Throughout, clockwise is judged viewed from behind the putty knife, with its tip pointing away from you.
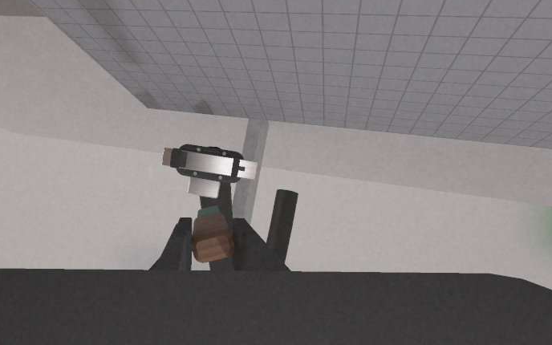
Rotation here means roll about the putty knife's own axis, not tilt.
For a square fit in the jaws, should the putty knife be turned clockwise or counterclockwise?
clockwise
